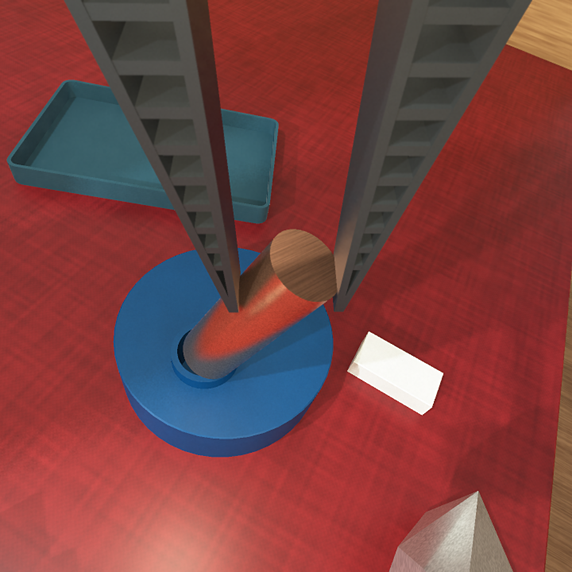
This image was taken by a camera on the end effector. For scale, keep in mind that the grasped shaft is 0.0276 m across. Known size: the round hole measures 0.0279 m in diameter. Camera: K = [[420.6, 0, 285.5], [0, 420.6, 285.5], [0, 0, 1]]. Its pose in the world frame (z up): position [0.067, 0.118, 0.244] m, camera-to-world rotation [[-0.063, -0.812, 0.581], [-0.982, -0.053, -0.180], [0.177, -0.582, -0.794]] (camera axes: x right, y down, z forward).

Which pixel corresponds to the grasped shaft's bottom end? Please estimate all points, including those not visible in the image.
(210, 351)
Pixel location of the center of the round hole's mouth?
(206, 350)
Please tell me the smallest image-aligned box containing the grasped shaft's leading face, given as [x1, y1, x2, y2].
[183, 324, 237, 378]
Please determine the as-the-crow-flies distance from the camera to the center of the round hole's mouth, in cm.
21.6 cm
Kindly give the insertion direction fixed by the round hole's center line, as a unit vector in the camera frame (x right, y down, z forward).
[-0.18, 0.58, 0.79]
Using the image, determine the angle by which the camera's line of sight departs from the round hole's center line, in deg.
27.1 degrees
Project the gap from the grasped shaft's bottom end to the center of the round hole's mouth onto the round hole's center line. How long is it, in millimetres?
6 mm
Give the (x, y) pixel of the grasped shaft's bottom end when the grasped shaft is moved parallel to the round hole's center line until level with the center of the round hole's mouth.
(210, 356)
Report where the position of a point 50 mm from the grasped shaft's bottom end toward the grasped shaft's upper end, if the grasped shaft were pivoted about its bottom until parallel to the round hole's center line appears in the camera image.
(215, 292)
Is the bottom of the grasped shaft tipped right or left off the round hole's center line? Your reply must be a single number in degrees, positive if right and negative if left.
-19.6
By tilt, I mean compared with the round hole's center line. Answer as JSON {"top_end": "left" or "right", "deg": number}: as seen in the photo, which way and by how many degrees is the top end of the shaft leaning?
{"top_end": "right", "deg": 19.6}
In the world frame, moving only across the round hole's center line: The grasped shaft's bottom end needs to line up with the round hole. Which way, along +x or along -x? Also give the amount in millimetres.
+x, 4 mm
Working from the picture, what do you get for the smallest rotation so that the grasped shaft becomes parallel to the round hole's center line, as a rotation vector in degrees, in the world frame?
[-20, 6, 0]
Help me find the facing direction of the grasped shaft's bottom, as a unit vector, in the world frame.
[0.10, 0.33, -0.94]
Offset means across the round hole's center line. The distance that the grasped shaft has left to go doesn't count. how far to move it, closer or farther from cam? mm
farther, 4 mm
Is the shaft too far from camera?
No
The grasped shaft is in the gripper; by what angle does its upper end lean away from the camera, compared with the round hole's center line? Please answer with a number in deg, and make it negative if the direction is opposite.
-5.7
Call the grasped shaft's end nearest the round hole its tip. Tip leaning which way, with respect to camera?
Away from the camera.
